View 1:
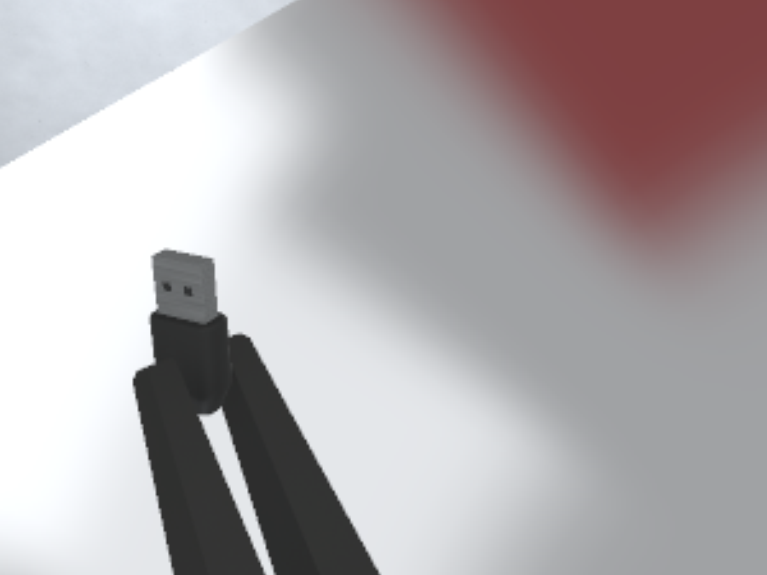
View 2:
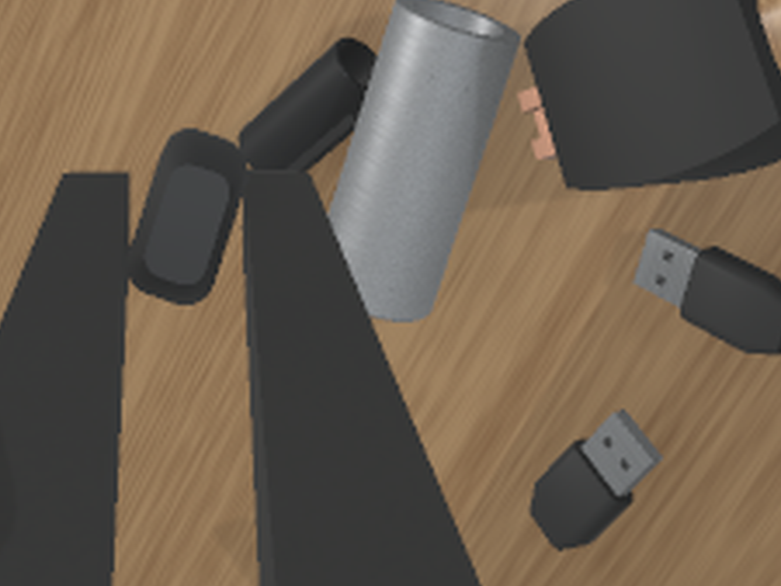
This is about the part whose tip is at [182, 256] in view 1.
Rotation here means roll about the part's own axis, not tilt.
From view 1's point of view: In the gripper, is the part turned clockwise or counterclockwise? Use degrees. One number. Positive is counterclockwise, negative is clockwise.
18

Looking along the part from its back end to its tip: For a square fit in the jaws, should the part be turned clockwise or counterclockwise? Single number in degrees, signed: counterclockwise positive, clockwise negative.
18
